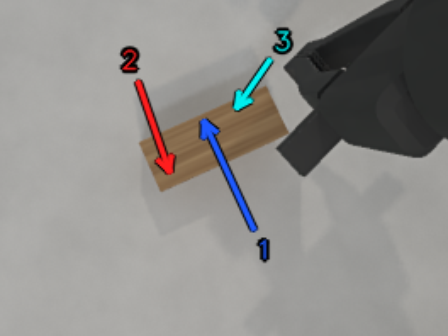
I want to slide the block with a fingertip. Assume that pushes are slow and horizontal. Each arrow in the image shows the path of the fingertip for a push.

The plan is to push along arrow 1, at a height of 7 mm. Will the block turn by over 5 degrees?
Yes.
